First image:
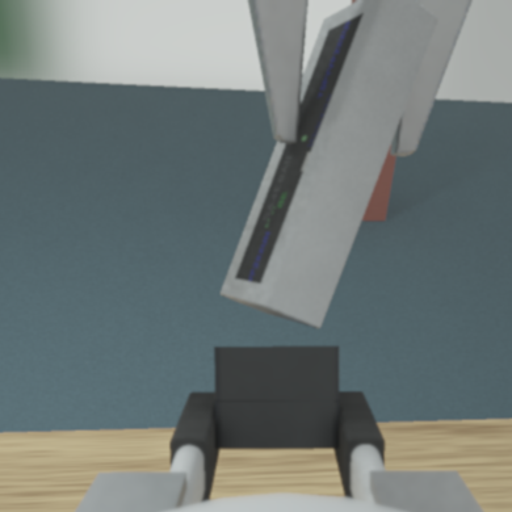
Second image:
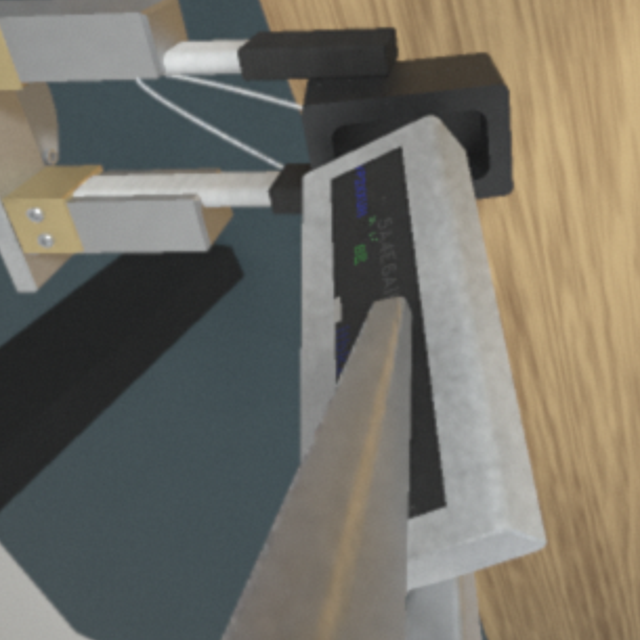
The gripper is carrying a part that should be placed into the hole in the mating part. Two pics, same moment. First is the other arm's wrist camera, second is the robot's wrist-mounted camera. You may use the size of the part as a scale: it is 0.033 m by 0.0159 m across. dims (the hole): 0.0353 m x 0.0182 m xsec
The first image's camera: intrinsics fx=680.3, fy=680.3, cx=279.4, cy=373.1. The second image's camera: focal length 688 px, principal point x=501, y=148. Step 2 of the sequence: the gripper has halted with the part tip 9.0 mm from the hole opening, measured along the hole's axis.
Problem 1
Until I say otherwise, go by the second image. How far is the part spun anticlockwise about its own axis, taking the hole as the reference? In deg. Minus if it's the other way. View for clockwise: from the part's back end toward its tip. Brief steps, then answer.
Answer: Across its tip, its midline runs from x=321, y=195 to x=452, y=133
Matched to the hole, that would run from x=306, y=174 to x=460, y=156
So it's rolled about 27° anticlockwise
=> 27

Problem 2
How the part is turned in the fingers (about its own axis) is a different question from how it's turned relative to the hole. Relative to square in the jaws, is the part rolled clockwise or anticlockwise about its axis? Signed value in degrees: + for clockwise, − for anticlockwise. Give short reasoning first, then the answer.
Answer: Across its tip, its midline runs from x=321, y=195 to x=452, y=133
Square in the fingers, that would run from x=311, y=184 to x=459, y=146
So it's rolled about 15° anticlockwise
=> -15

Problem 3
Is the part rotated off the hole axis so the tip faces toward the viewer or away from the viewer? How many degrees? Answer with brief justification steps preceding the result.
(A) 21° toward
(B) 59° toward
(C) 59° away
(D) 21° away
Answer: If it were straight, the part would be seen about 27° from end-on
It's seen about 48° from end-on
Its back end leans 48 - 27 = 21° away from the viewer, so its tip points toward the viewer
=> A

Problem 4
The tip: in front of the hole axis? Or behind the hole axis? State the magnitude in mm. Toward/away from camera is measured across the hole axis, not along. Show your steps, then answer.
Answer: The second image: tip at x=385, y=165, hole at x=413, y=153
The first image: tip at x=266, y=310, hole at x=276, y=346
Let g be the gap along the axis, d the offset away from the second image's camera, and s the offset to the right in the second image
s ≈ -6.6 mm
In the second image it looks 1.5 mm out along the axis: 0.44 g + 0.9 d + 0.04 s = 1.5
In the first image it looks 9.0 mm out along the axis: 1.0 g = 9.0
Solving: g = 9.0 mm, d = -2.4 mm
=> in front, 2.4 mm
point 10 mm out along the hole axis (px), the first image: x=276, y=308
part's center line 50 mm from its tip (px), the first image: x=337, y=125
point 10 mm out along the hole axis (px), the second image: x=416, y=173
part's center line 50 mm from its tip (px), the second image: x=406, y=385
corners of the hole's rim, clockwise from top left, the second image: x=329, y=126, x=486, y=108, x=490, y=178, x=341, y=197
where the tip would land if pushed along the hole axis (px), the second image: x=383, y=147
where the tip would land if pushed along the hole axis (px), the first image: x=267, y=346
